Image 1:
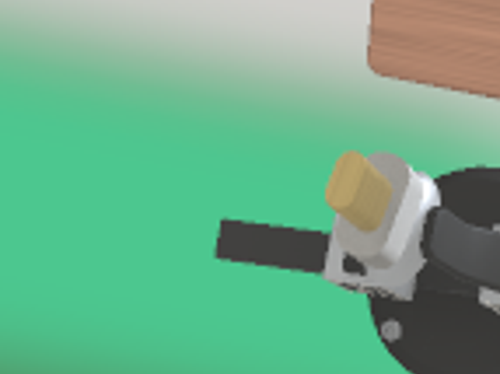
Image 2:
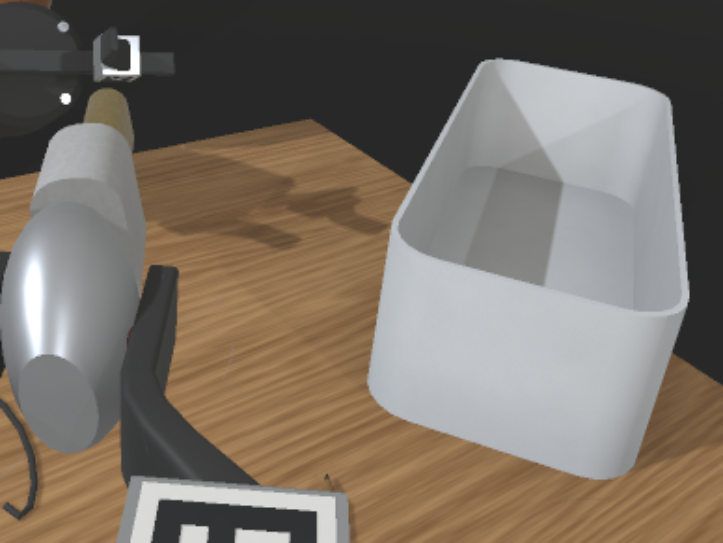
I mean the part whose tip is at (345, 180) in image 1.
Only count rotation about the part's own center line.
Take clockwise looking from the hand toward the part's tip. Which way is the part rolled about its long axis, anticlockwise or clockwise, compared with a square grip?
Anticlockwise
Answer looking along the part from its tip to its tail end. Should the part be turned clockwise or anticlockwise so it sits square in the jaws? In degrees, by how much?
Anticlockwise, 10 degrees
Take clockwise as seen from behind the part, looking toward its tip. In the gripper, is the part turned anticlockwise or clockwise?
Anticlockwise
